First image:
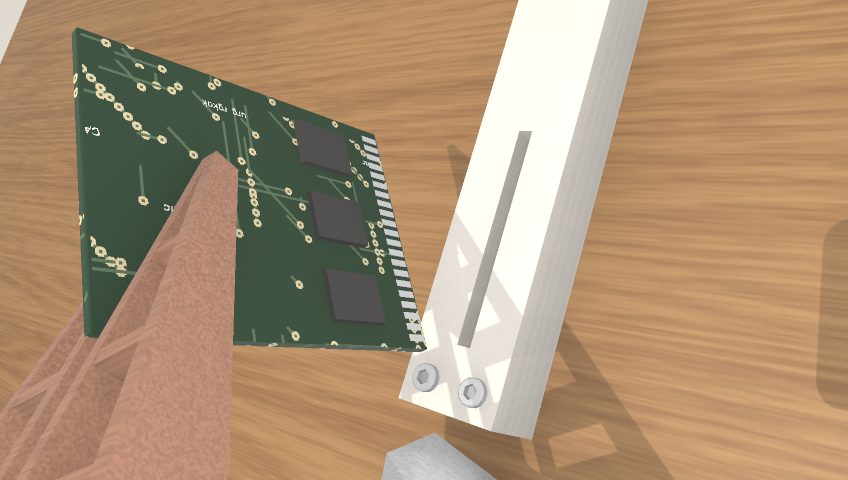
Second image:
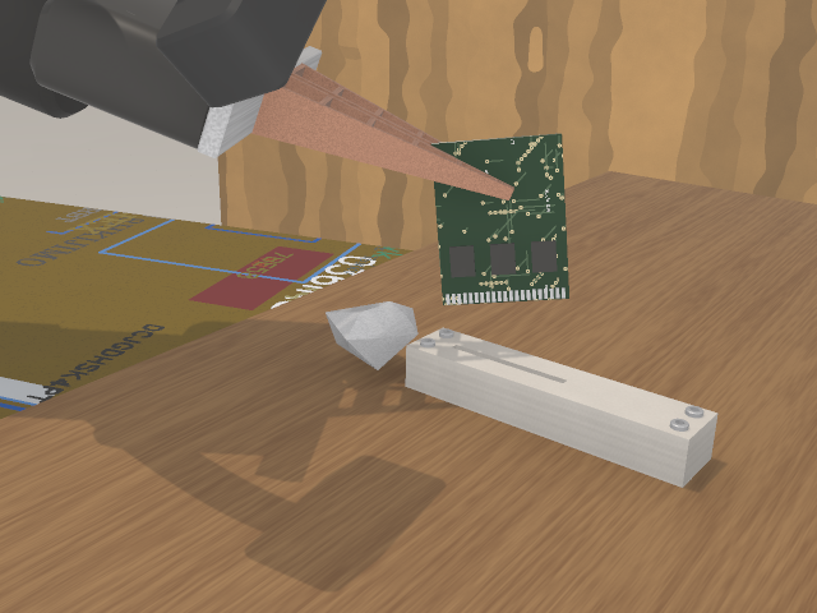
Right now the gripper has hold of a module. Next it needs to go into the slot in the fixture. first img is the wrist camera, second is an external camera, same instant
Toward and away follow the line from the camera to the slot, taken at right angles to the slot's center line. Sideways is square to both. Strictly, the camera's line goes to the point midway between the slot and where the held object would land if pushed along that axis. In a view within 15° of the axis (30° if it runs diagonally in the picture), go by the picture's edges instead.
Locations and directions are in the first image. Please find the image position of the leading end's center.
(396, 236)
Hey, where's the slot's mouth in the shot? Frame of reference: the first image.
(495, 235)
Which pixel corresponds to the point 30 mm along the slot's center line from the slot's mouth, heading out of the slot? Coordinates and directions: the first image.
(406, 177)
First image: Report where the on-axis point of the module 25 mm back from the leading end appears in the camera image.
(286, 212)
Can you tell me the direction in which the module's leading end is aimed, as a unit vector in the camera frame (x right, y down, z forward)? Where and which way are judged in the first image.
[0.66, 0.15, 0.73]
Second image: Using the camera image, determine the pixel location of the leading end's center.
(505, 301)
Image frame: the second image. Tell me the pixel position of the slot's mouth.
(507, 363)
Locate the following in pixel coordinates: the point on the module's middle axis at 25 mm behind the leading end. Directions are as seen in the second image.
(501, 230)
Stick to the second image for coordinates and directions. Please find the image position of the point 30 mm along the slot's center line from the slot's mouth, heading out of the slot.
(512, 281)
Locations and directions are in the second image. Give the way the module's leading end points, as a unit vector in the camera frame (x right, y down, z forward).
[0.08, 0.98, 0.20]
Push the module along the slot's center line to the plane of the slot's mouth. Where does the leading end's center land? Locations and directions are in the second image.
(502, 349)
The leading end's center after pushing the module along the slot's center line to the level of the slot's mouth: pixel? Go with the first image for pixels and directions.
(450, 264)
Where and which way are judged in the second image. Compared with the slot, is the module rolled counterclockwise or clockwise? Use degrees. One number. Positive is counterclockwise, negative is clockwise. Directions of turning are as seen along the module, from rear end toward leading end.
32
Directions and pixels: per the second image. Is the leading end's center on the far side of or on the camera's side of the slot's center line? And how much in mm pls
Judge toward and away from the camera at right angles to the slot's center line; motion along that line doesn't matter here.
11.3 mm to the far side
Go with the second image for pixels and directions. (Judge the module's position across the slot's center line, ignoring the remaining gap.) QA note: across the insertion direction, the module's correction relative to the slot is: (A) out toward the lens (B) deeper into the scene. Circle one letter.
A
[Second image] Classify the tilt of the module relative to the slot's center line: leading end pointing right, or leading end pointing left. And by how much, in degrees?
7° right
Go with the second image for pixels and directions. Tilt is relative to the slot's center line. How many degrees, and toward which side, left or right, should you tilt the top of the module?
7 degrees, right
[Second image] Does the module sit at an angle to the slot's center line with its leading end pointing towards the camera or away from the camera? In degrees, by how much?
9° towards
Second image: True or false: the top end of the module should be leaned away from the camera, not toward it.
False
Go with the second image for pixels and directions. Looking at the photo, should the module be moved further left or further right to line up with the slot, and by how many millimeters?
Further right, 1.9 mm
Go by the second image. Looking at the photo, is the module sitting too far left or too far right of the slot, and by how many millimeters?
Too far left, 1.9 mm
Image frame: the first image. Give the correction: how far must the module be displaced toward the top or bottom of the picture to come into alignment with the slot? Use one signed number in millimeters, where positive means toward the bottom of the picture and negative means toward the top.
-9.7 mm
